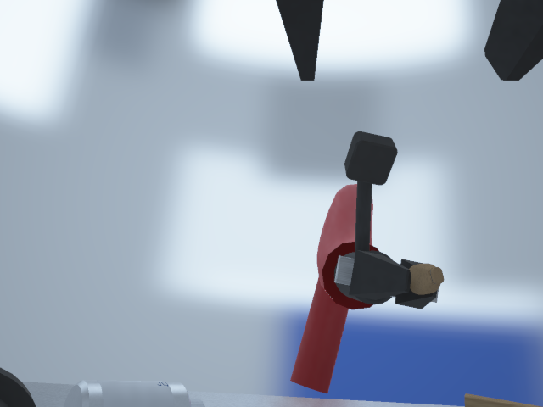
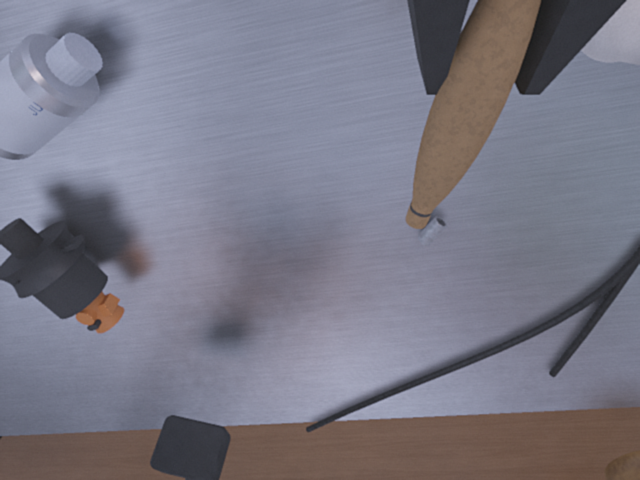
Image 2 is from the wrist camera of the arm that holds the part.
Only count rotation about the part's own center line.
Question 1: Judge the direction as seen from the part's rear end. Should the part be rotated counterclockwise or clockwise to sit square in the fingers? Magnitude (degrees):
19° counterclockwise
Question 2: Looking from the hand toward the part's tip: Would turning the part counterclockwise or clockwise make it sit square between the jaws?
Counterclockwise
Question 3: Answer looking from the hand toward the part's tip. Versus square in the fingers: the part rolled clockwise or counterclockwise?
Clockwise
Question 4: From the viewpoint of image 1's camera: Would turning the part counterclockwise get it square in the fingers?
No
